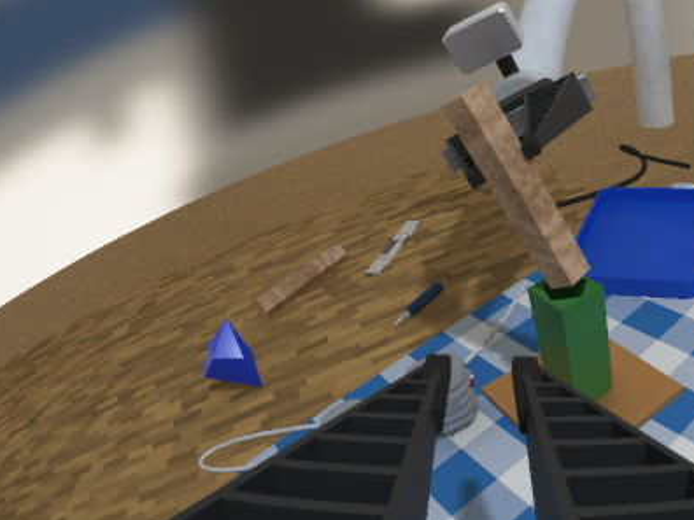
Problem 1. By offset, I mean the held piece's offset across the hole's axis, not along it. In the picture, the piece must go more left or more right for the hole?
More left

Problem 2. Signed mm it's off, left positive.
-3.4 mm

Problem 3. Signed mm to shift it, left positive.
3.4 mm

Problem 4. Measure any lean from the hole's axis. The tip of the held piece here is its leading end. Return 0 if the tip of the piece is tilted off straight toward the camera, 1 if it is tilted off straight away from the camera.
0

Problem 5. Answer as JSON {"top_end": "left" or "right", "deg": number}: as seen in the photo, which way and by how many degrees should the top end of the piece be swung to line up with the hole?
{"top_end": "right", "deg": 20}

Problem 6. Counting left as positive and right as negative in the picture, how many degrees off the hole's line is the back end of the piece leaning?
20°

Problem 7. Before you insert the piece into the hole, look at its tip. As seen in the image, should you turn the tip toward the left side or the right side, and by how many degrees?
The left side, 20 degrees
